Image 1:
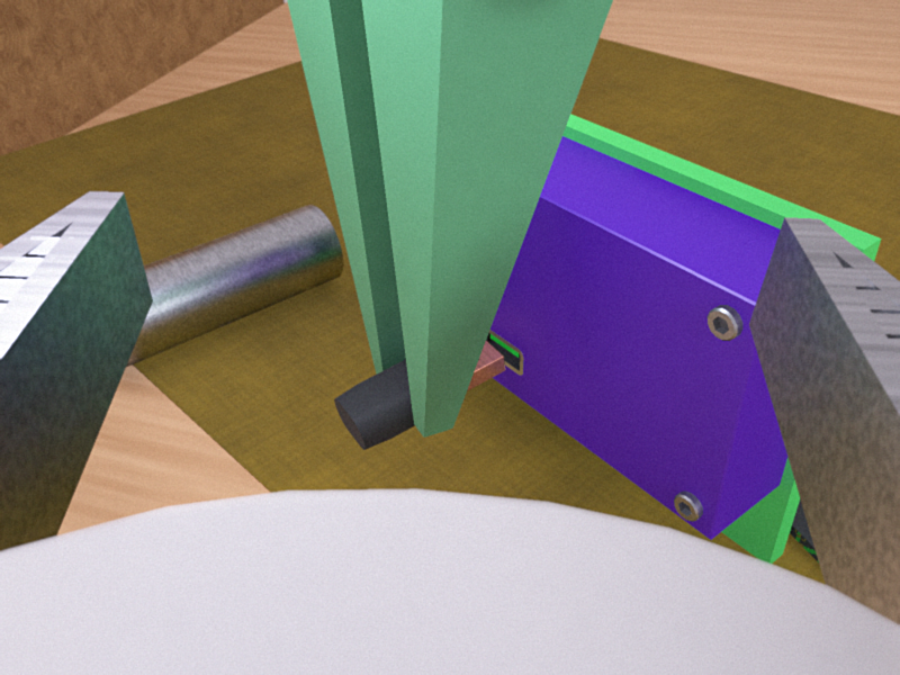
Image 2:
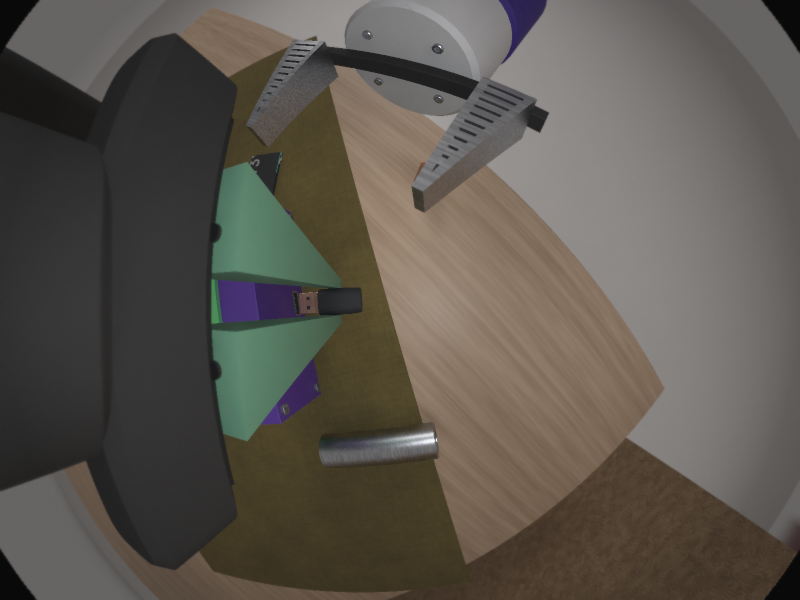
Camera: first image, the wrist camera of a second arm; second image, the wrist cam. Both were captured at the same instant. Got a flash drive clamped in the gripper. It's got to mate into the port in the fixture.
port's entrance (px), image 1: [501, 350]
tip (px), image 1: [490, 349]
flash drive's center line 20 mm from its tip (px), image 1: [414, 389]
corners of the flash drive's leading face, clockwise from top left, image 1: [474, 329], [504, 355], [506, 370], [477, 344]
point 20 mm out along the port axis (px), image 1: [432, 386]
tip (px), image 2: [300, 303]
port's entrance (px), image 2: [296, 303]
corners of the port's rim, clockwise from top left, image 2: [293, 292], [296, 293], [300, 313], [296, 313]
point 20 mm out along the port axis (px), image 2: [327, 296]
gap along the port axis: 2.7 mm
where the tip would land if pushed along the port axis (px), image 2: [296, 304]
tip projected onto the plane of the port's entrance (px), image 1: [499, 345]
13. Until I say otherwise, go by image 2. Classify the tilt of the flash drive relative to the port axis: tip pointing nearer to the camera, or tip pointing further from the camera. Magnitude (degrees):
nearer, 6 deg
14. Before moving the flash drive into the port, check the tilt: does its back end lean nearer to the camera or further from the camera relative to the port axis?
further
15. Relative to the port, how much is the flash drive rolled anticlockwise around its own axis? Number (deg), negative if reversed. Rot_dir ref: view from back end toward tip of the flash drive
+1
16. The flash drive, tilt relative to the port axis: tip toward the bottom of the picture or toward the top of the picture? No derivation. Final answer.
up
